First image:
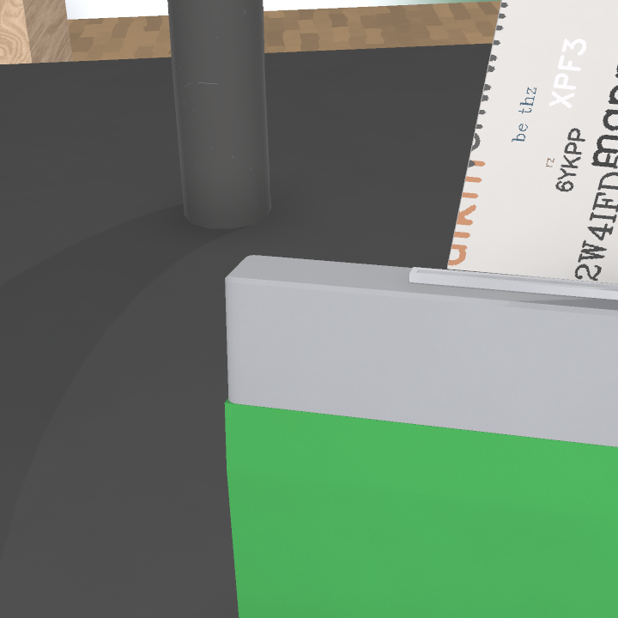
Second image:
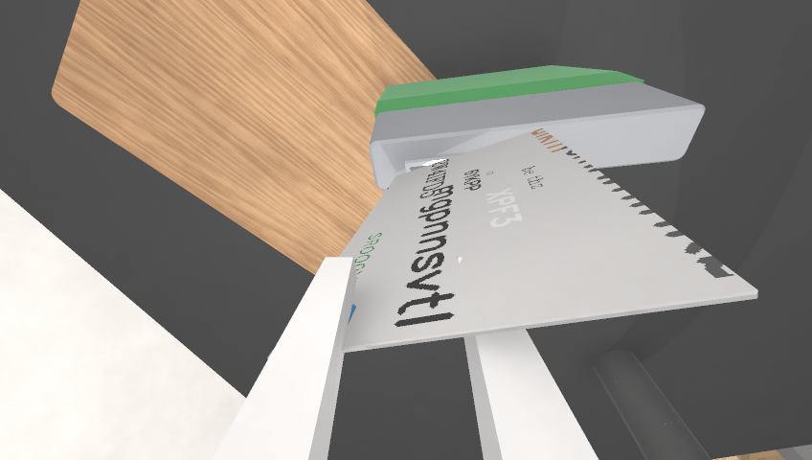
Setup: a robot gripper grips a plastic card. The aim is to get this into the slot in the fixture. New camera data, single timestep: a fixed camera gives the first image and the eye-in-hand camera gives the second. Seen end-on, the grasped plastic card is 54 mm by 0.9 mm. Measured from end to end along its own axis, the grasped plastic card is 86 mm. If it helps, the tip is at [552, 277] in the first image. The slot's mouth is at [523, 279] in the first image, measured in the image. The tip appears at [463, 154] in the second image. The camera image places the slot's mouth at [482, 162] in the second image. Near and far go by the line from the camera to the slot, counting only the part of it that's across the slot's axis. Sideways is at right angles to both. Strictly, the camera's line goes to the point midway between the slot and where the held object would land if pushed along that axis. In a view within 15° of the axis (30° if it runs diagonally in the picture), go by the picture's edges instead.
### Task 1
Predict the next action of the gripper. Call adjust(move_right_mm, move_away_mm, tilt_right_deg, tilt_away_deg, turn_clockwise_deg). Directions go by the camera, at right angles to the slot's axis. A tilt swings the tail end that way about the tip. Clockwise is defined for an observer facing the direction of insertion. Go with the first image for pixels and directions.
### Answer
adjust(-7.3, 5.9, -9, 12, 16)

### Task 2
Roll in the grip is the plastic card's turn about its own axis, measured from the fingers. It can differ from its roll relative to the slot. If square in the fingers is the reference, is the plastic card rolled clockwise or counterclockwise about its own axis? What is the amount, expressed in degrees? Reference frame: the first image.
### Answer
Counterclockwise, 21 deg
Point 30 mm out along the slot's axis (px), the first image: [530, 167]
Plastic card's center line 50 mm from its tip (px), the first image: [599, 96]
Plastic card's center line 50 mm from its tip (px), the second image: [459, 209]
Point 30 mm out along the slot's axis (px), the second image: [502, 205]
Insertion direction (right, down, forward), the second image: [0.00, -0.60, 0.80]
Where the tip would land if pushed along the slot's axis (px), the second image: [462, 151]
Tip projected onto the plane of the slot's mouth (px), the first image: [551, 289]
